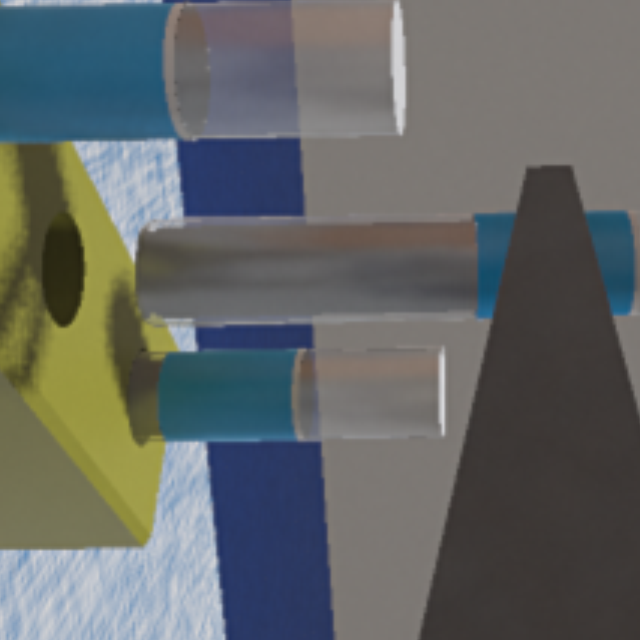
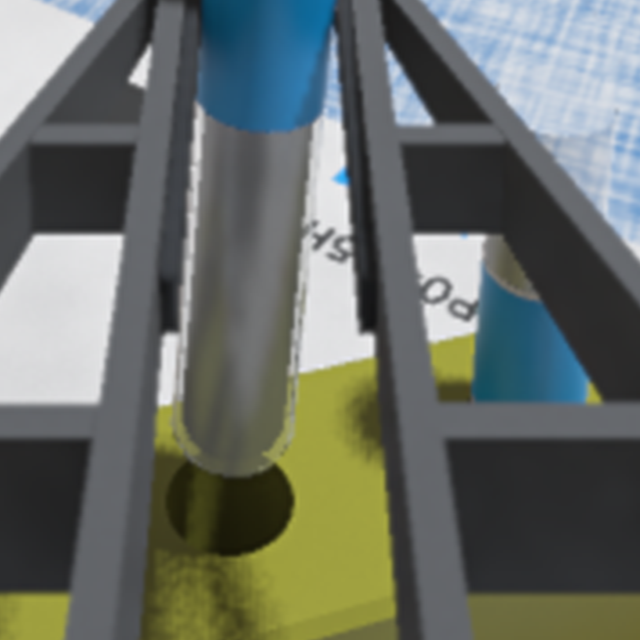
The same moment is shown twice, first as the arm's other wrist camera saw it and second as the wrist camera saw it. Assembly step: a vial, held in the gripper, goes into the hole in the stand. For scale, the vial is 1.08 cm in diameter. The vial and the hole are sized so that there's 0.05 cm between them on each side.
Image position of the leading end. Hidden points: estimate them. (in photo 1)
x=145, y=272
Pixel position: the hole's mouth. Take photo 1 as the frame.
x=64, y=269
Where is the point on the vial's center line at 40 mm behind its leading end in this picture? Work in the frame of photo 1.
x=542, y=264
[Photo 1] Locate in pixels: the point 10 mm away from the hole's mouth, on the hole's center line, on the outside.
x=163, y=267
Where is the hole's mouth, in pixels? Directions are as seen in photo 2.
x=230, y=499
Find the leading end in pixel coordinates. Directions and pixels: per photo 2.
x=231, y=433
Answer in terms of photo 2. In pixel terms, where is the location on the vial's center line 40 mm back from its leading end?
x=267, y=19
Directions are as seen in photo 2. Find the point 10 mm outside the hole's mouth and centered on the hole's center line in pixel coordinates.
x=231, y=411
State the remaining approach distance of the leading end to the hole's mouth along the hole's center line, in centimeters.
0.83 cm
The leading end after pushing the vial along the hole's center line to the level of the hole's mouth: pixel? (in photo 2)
x=230, y=506
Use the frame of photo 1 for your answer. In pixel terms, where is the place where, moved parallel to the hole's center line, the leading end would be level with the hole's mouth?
x=62, y=274
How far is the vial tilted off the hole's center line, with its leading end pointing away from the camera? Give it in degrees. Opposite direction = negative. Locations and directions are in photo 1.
-5.5
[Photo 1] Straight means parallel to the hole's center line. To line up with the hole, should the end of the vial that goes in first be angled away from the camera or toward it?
away
